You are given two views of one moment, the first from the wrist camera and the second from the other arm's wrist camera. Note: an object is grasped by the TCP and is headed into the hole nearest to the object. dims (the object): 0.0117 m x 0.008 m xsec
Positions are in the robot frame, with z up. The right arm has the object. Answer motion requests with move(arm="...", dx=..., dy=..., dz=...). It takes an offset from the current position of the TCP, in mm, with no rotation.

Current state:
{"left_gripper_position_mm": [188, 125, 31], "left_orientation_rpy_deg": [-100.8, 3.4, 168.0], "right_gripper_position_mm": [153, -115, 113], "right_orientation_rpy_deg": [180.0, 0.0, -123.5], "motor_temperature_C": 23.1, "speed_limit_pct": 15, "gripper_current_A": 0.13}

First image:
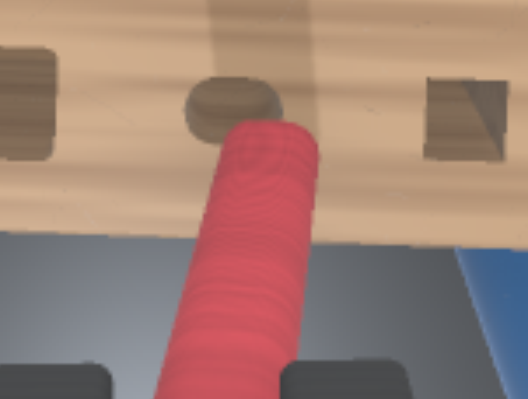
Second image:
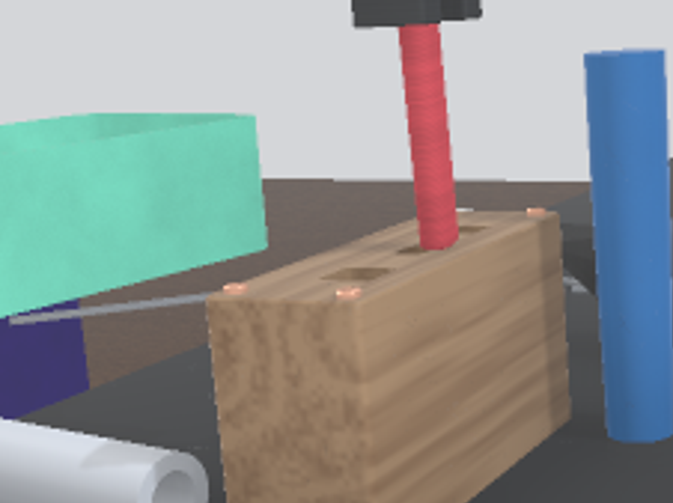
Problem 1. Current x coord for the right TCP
153
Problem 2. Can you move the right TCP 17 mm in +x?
move(arm="right", dx=17, dy=0, dz=0)
